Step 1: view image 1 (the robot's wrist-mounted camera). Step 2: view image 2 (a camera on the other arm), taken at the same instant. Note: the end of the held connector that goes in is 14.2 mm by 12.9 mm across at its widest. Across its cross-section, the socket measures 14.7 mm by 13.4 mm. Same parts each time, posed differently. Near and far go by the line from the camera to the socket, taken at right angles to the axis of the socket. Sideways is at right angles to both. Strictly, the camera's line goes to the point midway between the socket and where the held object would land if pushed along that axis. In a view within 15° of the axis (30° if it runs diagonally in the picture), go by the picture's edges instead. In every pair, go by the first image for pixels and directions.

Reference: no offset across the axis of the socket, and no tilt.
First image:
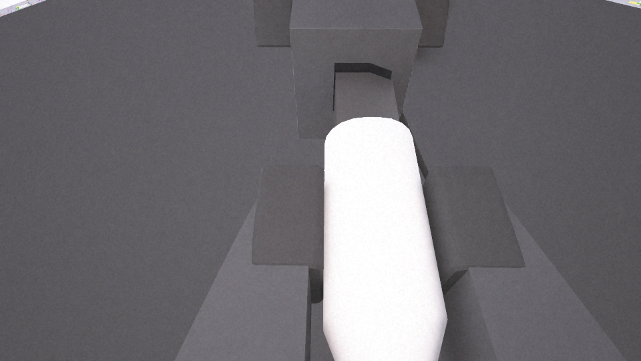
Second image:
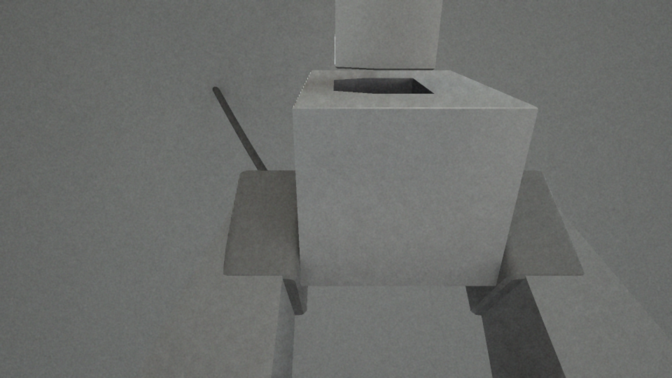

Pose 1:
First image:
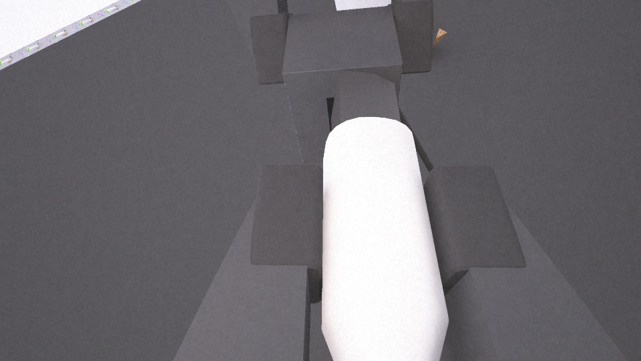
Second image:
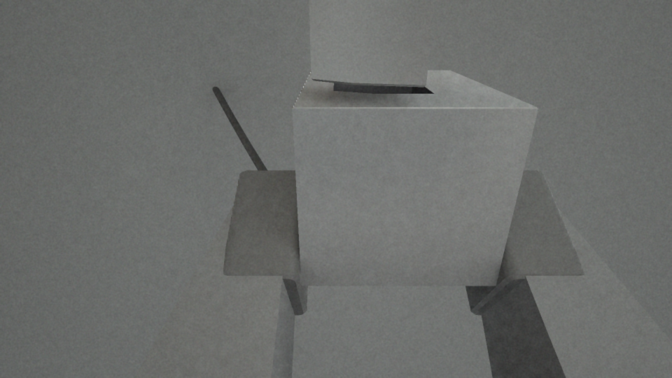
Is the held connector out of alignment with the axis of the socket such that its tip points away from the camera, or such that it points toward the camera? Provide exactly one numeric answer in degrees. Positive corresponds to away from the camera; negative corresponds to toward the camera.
0.0
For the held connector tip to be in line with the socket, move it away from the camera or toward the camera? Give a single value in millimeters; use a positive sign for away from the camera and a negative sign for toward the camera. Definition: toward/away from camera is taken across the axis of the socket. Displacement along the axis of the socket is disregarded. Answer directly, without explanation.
+9.0
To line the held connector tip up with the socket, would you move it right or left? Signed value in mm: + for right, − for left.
-2.3
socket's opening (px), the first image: (354, 117)
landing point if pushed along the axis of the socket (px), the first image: (361, 90)

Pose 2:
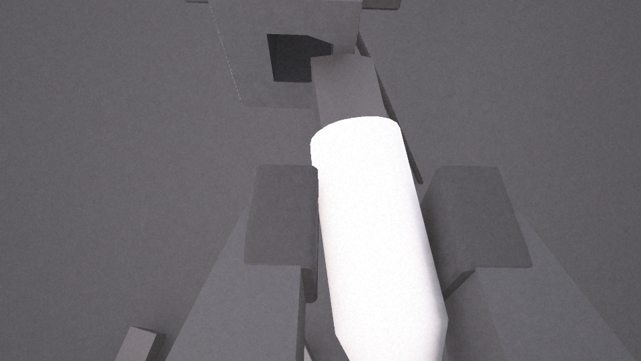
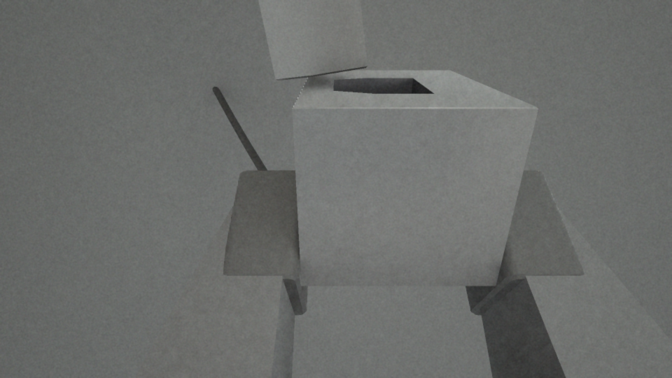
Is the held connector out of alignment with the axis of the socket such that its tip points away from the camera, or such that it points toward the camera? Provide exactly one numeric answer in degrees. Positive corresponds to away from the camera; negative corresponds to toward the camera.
0.0
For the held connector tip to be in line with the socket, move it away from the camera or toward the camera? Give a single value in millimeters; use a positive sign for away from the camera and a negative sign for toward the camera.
-2.2
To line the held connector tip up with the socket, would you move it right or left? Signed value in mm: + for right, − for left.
-8.7
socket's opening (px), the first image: (301, 60)
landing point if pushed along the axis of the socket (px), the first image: (340, 68)

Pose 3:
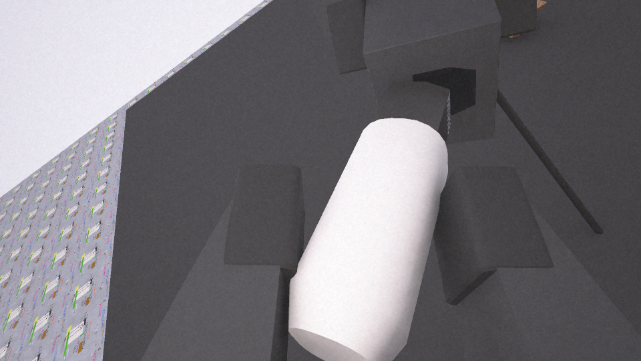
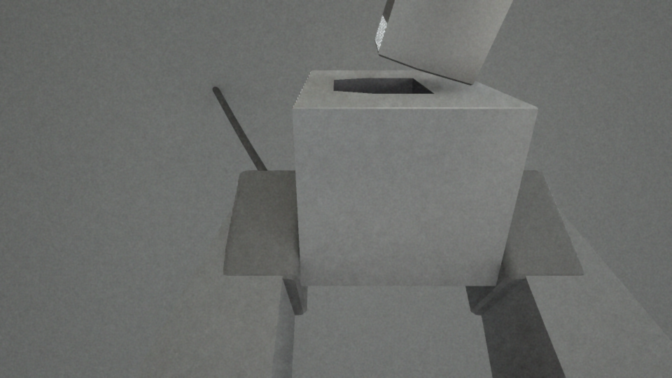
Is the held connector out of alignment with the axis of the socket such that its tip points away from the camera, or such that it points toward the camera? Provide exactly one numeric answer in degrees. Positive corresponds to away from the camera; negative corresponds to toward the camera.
+7.5
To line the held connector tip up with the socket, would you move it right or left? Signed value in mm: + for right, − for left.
+5.6
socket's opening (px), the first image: (445, 93)
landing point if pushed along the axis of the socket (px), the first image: (420, 97)

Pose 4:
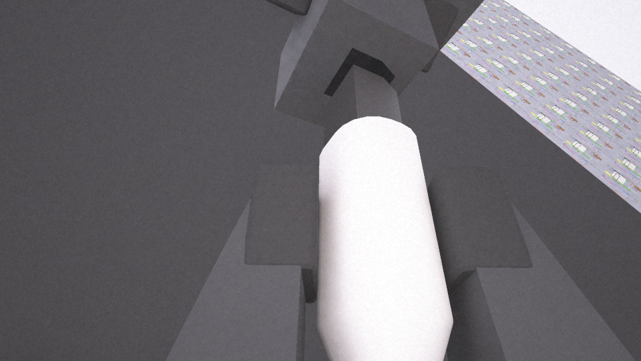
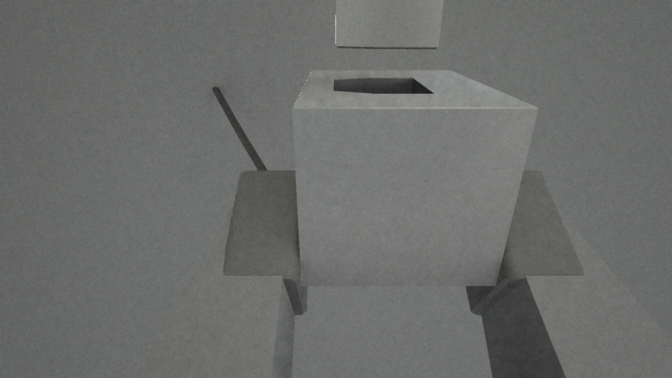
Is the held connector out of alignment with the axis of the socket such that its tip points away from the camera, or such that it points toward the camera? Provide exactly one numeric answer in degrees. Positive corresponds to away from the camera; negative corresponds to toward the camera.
-0.2
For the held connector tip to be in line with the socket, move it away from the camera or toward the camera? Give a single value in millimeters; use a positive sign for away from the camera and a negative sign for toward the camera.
+0.1
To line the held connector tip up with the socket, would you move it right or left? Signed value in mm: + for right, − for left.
+0.1
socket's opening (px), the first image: (360, 82)
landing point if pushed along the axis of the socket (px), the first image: (360, 82)

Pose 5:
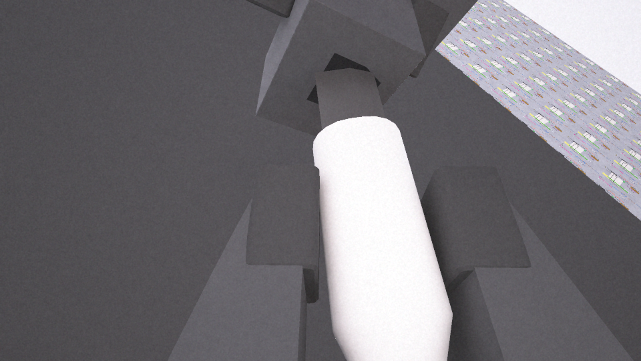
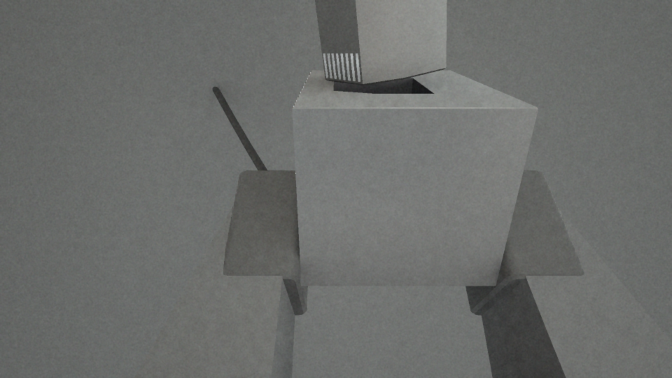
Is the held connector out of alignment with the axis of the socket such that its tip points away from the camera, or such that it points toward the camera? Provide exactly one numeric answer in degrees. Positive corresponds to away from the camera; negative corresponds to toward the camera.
-3.5
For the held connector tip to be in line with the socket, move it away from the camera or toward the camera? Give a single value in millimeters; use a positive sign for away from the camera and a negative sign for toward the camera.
0.0
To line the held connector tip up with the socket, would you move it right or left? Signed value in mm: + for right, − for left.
+0.1
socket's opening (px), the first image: (344, 88)
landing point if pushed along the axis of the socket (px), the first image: (344, 88)
